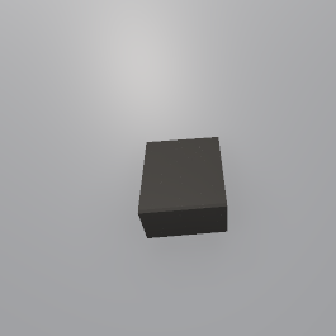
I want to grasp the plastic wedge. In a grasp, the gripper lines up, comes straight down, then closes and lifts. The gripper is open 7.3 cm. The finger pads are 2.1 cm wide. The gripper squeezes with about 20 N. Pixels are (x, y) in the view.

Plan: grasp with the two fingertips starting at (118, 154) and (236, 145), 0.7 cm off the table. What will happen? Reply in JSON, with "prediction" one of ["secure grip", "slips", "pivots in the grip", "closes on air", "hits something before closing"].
{"prediction": "secure grip"}
